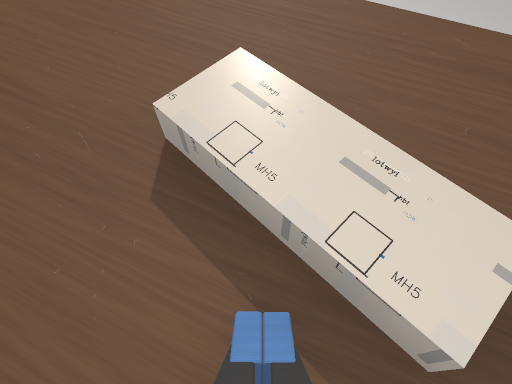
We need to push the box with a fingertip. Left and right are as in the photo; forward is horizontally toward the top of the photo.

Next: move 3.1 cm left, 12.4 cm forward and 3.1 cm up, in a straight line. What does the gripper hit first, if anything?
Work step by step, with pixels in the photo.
Path of the gripper's tip: (262, 322) to (202, 64)
Height above the table: 0.6 cm to 3.7 cm
After 4.9 cm, a finger hits the box at (260, 201).
Answer: The box

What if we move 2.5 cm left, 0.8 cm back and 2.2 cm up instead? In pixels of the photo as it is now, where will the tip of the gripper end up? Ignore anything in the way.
(192, 333)

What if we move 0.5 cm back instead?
(262, 334)

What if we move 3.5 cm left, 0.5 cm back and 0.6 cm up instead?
(175, 332)

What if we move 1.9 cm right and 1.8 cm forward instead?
(304, 279)
